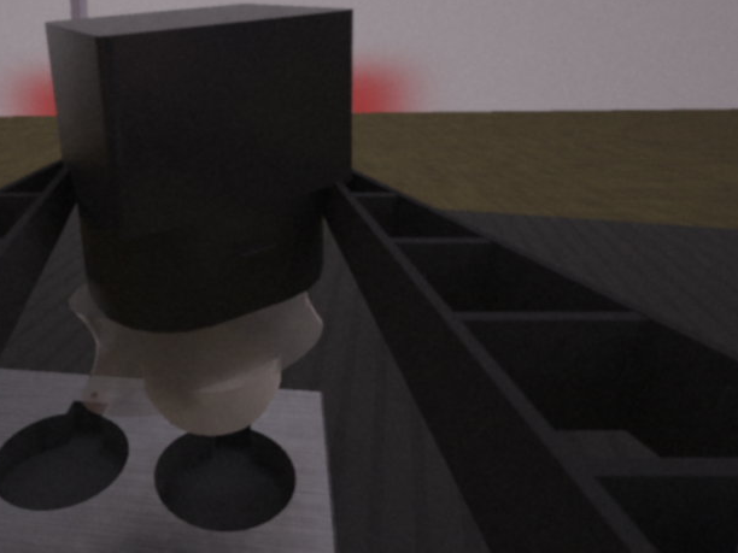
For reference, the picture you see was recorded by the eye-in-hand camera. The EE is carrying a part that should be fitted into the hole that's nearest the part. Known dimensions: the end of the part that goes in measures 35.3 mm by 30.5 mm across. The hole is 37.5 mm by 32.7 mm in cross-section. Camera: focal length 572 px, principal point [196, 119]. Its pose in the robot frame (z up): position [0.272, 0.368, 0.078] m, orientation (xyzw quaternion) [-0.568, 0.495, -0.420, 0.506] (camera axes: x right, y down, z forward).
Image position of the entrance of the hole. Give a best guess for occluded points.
[224, 471]
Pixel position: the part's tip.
[212, 390]
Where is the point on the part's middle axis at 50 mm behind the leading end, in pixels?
[199, 182]
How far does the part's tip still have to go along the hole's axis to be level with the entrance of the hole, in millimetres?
21 mm
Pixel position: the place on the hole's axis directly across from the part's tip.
[223, 388]
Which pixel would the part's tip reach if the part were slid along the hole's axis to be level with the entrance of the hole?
[214, 473]
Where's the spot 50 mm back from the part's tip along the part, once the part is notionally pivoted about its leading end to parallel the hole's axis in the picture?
[208, 173]
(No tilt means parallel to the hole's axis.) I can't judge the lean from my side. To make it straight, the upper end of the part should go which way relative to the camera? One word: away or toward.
away
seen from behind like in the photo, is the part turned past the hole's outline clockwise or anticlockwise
anticlockwise
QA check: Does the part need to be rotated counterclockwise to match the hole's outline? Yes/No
No
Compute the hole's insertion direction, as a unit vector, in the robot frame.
[0.00, 0.00, -1.00]
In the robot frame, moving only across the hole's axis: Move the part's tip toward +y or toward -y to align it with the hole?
-y
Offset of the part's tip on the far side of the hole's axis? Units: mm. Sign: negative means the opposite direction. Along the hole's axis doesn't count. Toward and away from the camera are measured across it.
-1
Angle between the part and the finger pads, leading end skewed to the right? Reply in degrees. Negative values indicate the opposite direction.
3
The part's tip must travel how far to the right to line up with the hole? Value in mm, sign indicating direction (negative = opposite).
2
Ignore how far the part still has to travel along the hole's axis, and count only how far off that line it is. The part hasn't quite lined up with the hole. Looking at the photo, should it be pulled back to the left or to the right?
It should be pulled back to the right.
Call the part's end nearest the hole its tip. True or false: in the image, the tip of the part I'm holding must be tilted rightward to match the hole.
False
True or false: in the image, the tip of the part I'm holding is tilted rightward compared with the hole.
True
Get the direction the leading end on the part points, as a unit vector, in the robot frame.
[0.12, -0.02, -0.99]
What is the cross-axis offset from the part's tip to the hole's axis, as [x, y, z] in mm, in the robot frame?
[0.8, -2.2, 0.0]
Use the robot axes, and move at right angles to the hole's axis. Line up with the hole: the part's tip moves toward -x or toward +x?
+x
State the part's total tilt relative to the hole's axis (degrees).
7°
